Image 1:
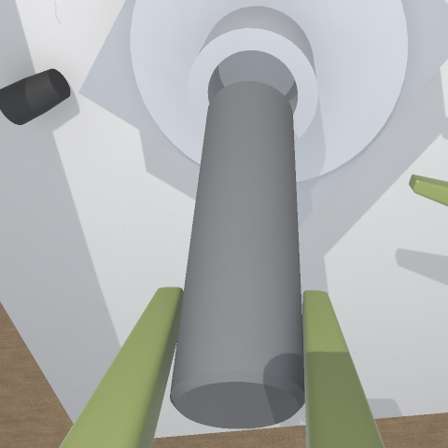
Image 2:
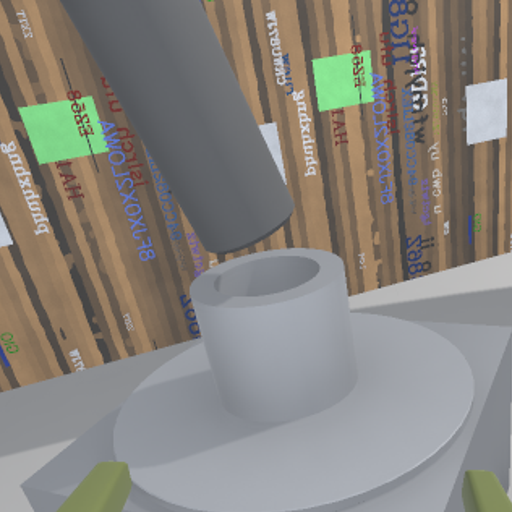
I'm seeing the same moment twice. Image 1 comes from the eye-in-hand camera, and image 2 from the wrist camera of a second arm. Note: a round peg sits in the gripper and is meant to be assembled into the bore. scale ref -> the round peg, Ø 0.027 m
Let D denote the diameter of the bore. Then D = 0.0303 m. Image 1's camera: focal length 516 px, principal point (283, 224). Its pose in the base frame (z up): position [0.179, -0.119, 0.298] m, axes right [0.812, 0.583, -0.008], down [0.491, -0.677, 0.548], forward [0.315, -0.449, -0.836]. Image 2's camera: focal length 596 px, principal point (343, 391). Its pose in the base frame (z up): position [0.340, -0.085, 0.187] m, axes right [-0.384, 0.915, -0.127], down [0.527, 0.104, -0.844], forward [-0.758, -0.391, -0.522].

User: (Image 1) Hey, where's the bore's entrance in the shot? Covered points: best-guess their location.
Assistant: (252, 96)

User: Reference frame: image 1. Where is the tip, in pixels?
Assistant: (250, 115)

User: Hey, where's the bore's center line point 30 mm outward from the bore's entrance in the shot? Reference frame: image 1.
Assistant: (246, 131)

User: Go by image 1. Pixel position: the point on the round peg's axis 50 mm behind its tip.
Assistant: (245, 237)

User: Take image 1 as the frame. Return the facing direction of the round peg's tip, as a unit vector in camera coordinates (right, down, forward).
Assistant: [-0.02, -0.75, 0.66]

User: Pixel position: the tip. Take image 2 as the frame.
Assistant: (251, 230)

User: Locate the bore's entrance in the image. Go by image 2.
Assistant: (266, 274)

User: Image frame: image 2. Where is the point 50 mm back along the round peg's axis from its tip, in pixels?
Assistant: (147, 30)

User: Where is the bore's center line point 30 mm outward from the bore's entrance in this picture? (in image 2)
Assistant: (244, 163)

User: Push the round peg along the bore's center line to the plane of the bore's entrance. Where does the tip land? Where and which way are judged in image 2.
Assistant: (261, 275)

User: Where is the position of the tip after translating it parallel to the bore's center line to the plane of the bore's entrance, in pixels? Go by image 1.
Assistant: (252, 100)

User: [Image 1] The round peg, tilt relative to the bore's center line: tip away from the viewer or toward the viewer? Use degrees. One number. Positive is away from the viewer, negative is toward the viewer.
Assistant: -15

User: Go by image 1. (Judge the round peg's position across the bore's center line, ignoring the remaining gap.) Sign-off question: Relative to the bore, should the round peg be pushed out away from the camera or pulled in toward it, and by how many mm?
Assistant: In toward the camera, 1.6 mm

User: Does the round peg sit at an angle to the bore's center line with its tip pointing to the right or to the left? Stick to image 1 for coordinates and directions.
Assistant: left

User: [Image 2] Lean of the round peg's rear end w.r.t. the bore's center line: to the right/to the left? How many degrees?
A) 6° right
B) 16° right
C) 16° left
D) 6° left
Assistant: C

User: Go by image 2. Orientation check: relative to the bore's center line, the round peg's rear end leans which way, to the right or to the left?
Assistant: left

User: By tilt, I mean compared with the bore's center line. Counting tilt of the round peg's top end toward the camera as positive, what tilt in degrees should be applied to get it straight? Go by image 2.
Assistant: -2°

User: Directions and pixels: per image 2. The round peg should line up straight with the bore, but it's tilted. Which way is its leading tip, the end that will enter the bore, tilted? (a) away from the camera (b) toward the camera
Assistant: a
